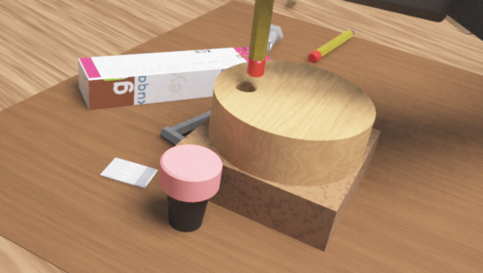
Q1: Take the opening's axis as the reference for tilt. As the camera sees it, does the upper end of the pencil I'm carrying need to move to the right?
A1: Yes

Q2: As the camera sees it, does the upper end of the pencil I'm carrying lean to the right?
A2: No

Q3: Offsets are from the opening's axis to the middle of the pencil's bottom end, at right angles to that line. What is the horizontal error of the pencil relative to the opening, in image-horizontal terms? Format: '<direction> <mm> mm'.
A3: right 4 mm

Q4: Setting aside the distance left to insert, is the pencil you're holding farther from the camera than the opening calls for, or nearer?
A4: Farther

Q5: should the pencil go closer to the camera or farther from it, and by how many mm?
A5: closer to the camera, 2 mm

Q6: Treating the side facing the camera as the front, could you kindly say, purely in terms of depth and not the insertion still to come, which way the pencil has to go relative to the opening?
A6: Toward the front
